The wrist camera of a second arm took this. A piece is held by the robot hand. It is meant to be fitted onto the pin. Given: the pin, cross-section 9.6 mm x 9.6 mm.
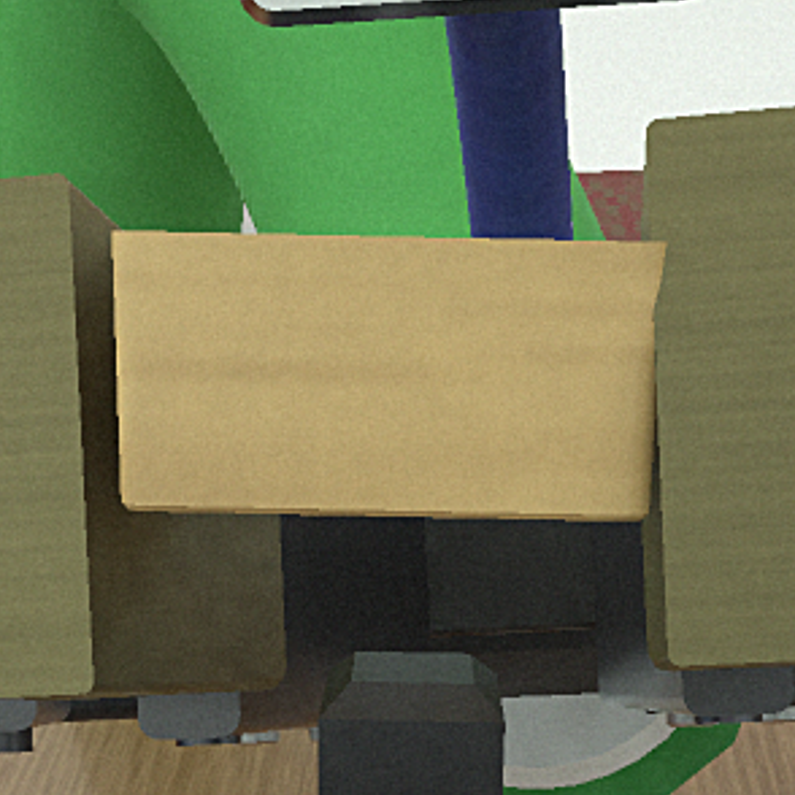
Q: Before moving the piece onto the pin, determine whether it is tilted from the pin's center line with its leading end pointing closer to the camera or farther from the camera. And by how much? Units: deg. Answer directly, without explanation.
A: 0°

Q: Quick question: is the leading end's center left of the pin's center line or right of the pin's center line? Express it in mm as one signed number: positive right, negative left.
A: -1.4

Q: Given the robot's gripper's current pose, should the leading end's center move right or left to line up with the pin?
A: right

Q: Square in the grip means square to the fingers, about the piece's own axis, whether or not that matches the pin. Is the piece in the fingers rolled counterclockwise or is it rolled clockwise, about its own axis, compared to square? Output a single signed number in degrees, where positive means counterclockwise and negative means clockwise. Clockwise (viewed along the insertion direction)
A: 6

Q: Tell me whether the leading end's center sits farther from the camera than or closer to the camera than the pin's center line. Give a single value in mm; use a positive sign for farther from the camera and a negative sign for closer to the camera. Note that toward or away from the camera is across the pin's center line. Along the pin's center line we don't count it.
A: -2.0

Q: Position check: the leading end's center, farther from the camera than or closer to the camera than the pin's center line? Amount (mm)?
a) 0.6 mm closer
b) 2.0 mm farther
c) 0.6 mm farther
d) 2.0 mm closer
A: d
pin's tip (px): [413, 667]
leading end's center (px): [390, 480]
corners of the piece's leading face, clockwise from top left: [116, 511], [192, 448], [595, 457], [652, 522]
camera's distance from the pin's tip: 8.3 cm
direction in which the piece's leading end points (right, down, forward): [-0.02, 0.96, 0.29]
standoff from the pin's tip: 10.2 mm
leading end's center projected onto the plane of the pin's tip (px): [386, 676]
